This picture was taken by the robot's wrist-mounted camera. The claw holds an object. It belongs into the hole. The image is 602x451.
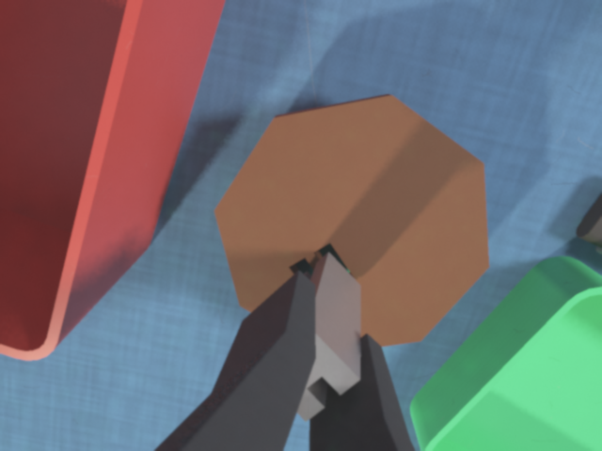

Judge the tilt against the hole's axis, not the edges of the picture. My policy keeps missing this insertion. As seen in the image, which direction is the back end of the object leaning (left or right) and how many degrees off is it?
Left, 6 degrees
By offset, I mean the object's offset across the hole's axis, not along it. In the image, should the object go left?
Yes
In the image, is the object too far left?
No
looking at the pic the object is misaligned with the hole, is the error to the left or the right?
to the right
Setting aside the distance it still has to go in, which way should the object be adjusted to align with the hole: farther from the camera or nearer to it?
Nearer
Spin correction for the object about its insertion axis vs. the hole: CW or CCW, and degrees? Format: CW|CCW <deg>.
CW 12
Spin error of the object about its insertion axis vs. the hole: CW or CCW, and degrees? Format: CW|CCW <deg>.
CCW 12
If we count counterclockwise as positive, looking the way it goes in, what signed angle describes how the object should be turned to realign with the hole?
-12°
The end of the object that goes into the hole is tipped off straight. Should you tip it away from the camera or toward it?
toward
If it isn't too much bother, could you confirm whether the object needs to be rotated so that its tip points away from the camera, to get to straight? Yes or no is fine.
No
